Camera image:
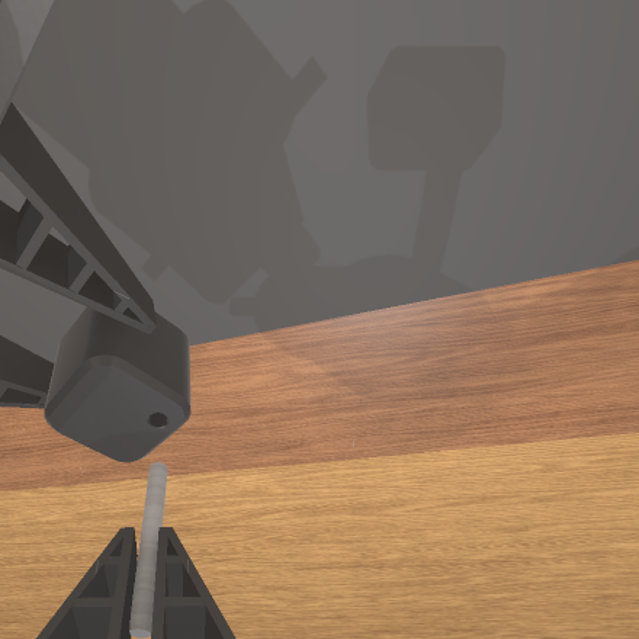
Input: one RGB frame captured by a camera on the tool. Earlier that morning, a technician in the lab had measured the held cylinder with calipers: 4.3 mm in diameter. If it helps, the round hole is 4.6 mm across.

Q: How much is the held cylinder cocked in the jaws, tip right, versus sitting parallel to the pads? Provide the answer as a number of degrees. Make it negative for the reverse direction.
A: 3

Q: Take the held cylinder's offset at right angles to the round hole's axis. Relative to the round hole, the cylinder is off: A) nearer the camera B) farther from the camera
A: B

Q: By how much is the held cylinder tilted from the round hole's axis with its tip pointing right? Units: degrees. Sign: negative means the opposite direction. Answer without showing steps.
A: 3
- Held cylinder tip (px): x=158, y=468
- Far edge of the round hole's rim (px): x=158, y=427
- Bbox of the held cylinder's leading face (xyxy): [149, 462, 167, 474]

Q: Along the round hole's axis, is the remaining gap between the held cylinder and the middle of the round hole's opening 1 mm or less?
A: No
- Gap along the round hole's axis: 7.7 mm
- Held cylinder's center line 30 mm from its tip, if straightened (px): x=154, y=587
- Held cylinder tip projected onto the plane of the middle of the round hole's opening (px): x=159, y=443
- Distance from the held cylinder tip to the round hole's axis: 7.7 mm
